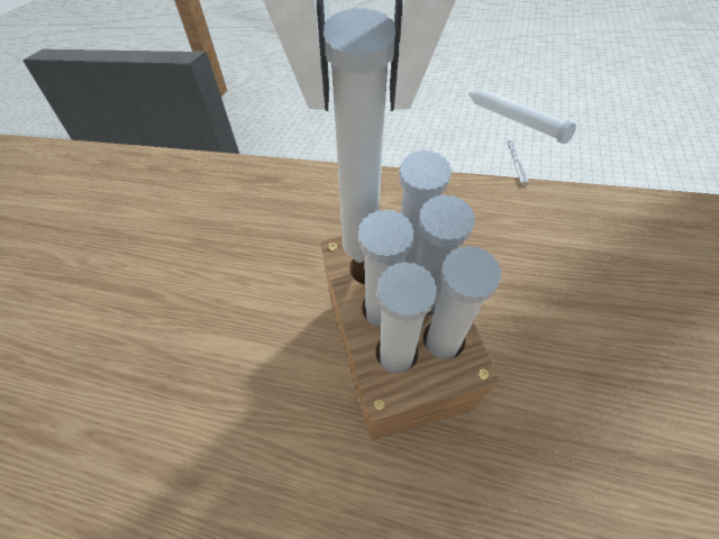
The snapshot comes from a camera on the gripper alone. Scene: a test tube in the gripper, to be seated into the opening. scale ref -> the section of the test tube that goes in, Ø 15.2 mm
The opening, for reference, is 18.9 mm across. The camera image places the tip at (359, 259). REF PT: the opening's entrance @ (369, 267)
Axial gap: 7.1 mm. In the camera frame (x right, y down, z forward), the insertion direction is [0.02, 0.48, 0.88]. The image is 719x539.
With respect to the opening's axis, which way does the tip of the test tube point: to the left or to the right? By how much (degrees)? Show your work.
Tip at (359, 259)
50 mm back along its center line: (359, 192)
If it were straight, that would be at (356, 193)
The difference has a component of 3.3 px to the right
At about 2.66 px/mm, that's 3.3 / 2.66 = 1.2 mm
Its back end leans asin(1.2 / 50) = 1° that way, so its tip points to the left
Answer: 1° left

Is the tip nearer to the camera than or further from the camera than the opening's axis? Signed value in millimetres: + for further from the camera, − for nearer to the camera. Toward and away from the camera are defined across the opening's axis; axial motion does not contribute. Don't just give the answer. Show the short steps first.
Tip at (359, 259), opening at (369, 267)
Gap along the axis ≈ 7.1 mm
Pushed straight in, it lands at (359, 266)
Its miss has a component of 1.5 px further from the camera
Scale that way ≈ 1.8 px/mm
Offset = 1.5 / 1.8 = 0.8 mm
Answer: +0.8

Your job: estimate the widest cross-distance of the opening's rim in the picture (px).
39

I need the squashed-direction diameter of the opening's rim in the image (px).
34

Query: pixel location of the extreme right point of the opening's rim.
(388, 267)

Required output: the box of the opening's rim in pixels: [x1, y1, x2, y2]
[349, 251, 388, 284]

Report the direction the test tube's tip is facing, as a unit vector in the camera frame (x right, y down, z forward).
[0.00, 0.48, 0.88]

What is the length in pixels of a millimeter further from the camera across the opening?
1.8
